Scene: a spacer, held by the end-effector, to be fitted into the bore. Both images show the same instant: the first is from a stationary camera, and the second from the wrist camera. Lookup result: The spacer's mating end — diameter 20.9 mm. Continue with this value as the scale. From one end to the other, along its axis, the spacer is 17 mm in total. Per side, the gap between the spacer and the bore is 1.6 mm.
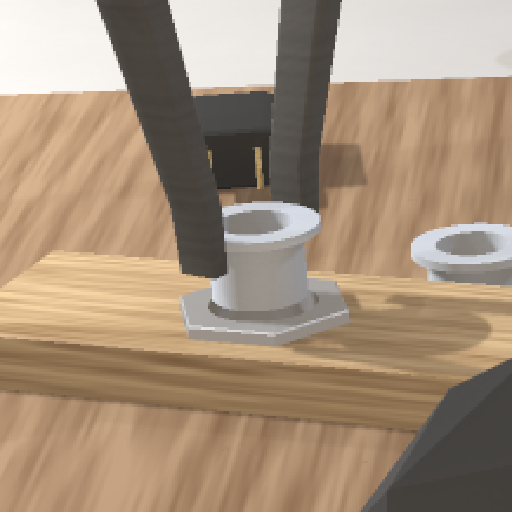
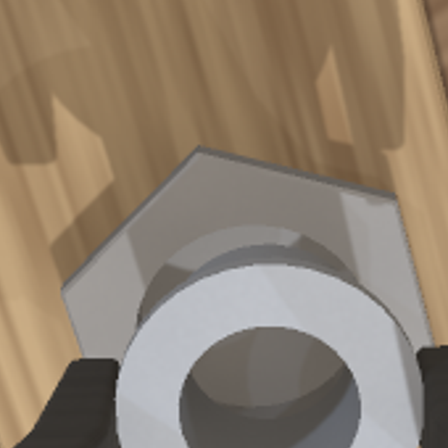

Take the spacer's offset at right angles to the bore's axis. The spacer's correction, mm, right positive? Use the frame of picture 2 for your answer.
-1 mm
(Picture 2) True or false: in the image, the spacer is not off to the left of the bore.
True
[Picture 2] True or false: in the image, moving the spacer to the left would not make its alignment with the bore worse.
True
